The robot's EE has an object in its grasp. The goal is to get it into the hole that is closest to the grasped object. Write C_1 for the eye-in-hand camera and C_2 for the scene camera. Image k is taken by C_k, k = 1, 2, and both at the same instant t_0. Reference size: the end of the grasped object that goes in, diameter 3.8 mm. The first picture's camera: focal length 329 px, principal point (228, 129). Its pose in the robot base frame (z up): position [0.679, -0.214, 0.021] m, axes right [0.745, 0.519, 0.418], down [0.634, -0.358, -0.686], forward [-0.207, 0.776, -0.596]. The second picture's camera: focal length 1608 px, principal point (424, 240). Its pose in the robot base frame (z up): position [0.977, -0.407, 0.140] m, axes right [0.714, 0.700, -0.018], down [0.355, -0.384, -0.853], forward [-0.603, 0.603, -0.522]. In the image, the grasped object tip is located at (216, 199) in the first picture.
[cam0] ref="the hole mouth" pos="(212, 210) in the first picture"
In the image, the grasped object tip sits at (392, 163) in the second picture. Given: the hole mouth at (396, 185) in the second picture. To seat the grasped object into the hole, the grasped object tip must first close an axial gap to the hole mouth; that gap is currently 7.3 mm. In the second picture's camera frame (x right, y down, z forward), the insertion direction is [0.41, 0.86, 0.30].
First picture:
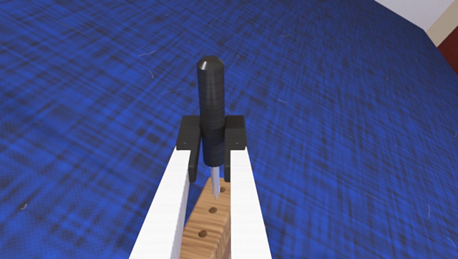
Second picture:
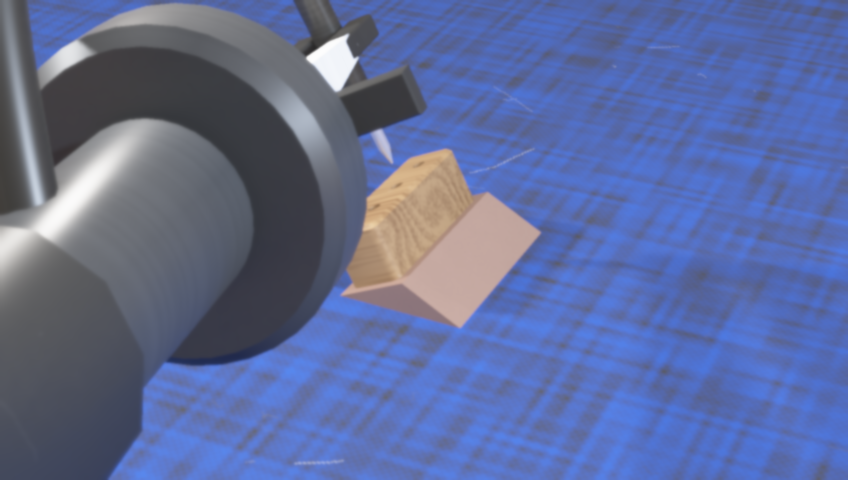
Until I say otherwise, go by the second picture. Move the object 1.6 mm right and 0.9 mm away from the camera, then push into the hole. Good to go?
No. That move goes the wrong way. Swing the object's back end 2.9° away from the camera, pivoting on its leading end. Shift the object 1.6 mm left and 0.9 mm away from the camera. Then push it straight in.
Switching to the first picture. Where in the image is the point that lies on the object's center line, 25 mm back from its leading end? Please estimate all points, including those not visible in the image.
(214, 160)
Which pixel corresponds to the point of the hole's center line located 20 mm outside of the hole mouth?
(211, 179)
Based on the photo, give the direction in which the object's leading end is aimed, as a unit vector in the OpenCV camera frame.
[0.01, 0.80, 0.60]
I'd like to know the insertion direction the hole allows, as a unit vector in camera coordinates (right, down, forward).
[0.00, 0.83, 0.55]
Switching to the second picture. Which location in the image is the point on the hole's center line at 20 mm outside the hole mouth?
(369, 128)
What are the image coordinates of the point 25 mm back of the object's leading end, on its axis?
(356, 92)
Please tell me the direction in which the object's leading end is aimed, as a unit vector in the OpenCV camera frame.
[0.42, 0.84, 0.35]
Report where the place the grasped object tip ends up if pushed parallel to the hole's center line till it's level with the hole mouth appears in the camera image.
(401, 184)
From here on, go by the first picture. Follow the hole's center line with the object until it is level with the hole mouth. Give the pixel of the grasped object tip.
(216, 210)
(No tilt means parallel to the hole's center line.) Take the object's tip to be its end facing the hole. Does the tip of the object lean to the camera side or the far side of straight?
It leans to the far side, by 3.2°.
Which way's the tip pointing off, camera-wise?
Away from the camera.
